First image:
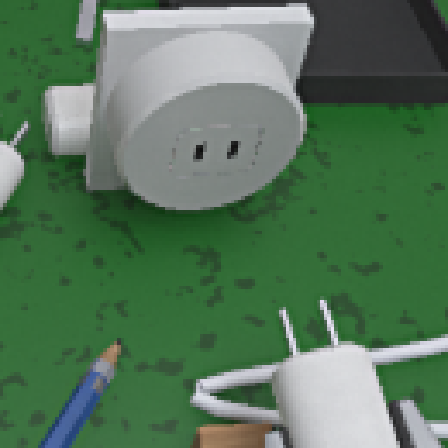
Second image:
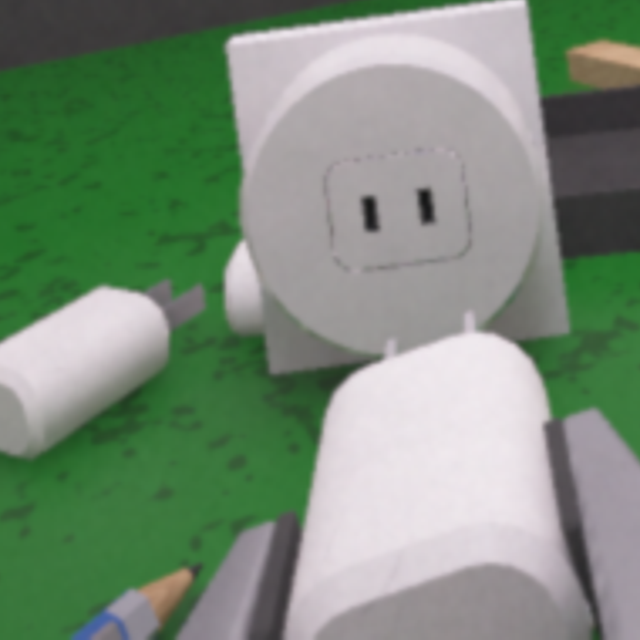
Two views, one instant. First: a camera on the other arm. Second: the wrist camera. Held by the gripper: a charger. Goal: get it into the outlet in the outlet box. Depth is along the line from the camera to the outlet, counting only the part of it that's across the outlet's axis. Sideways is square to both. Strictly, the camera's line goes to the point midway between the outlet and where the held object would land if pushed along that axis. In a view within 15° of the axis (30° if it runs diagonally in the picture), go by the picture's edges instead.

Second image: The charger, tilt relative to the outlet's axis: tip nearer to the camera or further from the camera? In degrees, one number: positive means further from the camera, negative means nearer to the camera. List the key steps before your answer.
Tip at x=437, y=343
50 mm back along its center line: x=436, y=584
If it were straight, that would be at x=440, y=581
The difference has a component of 3.1 px further from the camera
At about 9.52 px/mm, that's 3.1 / 9.52 = 0.3 mm
Its rear end leans asin(0.3 / 50) = 0° that way
=> 0
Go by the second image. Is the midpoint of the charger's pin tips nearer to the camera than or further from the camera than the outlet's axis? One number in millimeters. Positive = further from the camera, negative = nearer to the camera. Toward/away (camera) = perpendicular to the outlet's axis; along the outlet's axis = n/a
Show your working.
The second image: tip at x=437, y=343, outlet at x=398, y=210
The first image: tip at x=301, y=308, outlet at x=216, y=150
Let g be the gap along the axis, d the offset away from the second image's camera, and s the offset to the right in the second image
s ≈ 8.1 mm
In the second image it looks 18.9 mm out along the axis: 0.35 g + 0.94 d - 0.04 s = 18.9
In the first image it looks 54.4 mm out along the axis: 0.77 g + 0.53 d + 0.35 s = 54.4
Solving: g = 71.1 mm, d = -6.0 mm
=> -6.0
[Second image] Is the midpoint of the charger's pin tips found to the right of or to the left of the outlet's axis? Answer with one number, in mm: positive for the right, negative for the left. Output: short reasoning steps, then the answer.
Tip at x=437, y=343, outlet at x=398, y=210
Gap along the axis ≈ 70.9 mm
Pushed straight in, it lands at x=435, y=185
Its miss has a component of 35.7 px to the right
Scale that way ≈ 4.43 px/mm
Offset = 35.7 / 4.43 = 8.1 mm
=> 8.1
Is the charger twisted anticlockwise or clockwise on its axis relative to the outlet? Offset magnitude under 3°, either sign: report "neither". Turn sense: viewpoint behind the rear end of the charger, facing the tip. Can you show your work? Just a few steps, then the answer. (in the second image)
Across its tip, its midline runs from x=393, y=358 to x=480, y=328
Matched to the outlet, that would run from x=391, y=349 to x=482, y=337
So it's rolled about 12° anticlockwise
=> Anticlockwise
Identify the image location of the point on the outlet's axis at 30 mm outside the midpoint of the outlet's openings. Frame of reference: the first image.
x=238, y=216
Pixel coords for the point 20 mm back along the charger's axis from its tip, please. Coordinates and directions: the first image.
x=318, y=365
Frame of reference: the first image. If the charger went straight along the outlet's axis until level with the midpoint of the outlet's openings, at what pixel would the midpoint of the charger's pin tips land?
x=242, y=140
